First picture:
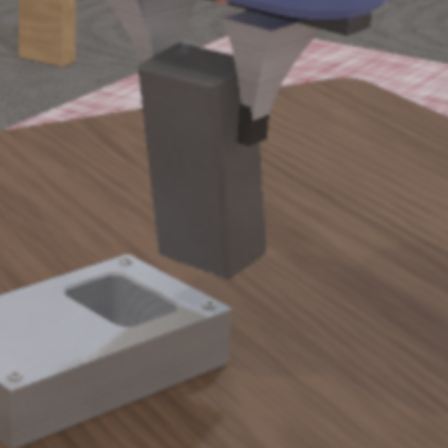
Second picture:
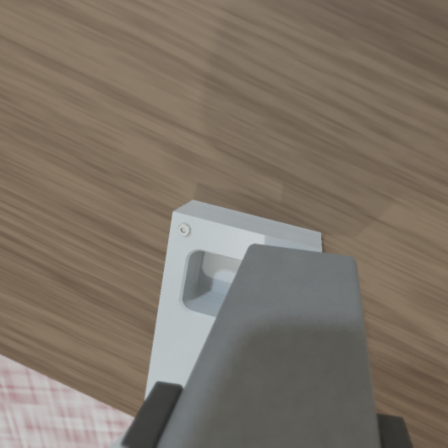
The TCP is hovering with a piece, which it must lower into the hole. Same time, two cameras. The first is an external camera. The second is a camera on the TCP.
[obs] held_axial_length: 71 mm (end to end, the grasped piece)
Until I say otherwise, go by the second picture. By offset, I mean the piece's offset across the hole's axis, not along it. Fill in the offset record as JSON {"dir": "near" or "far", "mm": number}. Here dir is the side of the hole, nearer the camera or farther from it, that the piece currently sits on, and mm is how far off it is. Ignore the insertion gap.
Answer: {"dir": "near", "mm": 23}
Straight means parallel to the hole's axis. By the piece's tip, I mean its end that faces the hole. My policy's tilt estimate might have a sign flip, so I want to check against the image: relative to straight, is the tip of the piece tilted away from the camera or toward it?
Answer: The tip is tilted toward the camera.
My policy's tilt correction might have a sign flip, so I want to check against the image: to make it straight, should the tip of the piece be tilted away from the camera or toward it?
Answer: The tip should be tilted away from the camera.
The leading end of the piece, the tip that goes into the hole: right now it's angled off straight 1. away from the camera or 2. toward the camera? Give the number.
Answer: 2
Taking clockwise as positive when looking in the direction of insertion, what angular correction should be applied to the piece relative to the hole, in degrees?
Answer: 8°
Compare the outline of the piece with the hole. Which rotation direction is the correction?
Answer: Clockwise
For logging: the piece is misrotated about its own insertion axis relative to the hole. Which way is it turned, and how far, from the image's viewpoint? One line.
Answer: counterclockwise 8 degrees
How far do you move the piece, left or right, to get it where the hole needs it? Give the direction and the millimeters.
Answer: 21 mm left
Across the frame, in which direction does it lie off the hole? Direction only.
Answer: right
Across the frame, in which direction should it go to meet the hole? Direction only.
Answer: left
